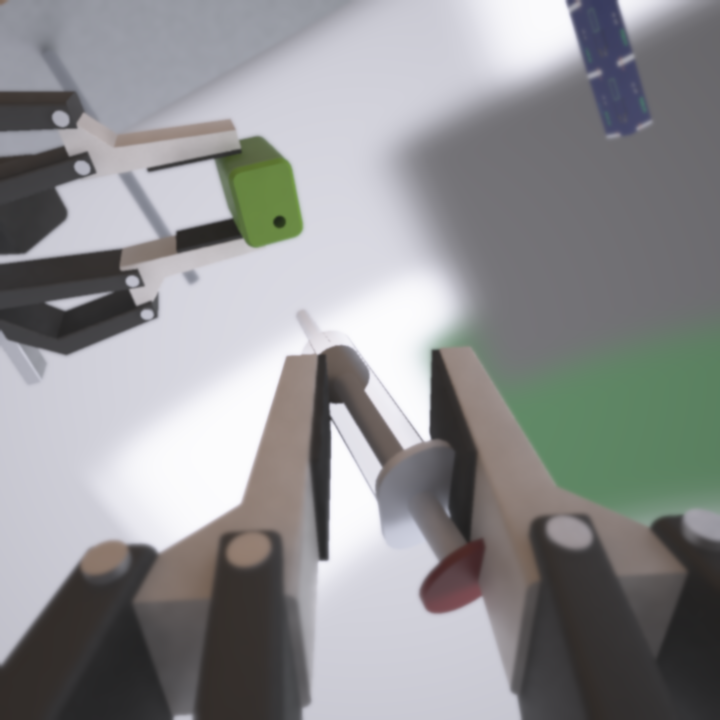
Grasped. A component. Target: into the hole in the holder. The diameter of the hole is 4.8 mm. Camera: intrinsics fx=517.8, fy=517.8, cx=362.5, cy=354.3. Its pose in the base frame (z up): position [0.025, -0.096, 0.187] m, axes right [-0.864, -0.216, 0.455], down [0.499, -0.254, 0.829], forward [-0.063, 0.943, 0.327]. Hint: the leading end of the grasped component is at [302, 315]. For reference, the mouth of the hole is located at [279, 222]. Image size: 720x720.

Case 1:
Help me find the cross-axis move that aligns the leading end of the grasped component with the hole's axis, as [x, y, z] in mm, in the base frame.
[-9.7, 1.5, 3.8]

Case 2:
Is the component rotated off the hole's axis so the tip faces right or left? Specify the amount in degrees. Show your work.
Tip at [302, 315]
50 mm back along its center line: [389, 452]
If it were straight, that would be at [378, 447]
The difference has a component of 11.7 px right
At about 5.27 px/mm, that's 11.7 / 5.27 = 2.2 mm
Its back end leans asin(2.2 / 50) = 3° that way, so its tip points left
=> Left, 3°

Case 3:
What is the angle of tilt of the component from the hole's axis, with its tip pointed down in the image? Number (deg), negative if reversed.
-3

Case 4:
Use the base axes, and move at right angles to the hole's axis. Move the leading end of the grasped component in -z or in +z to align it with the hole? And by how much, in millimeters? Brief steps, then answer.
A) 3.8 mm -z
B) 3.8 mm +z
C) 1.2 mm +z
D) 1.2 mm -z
Move right ≈ 10.5 mm, along [-0.93, 0.13, 0.35]
Move down in the image ≈ 0.2 mm, along [0.37, 0.33, 0.87]
z: 10.5 × 0.35 + 0.2 × 0.87 = 3.8 mm
=> B

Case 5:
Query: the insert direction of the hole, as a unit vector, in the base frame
[0.00, 0.93, -0.36]
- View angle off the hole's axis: 23°
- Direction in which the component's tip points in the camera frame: [-0.40, -0.56, 0.73]
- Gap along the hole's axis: 66.8 mm
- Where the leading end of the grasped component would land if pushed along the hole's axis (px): [250, 225]
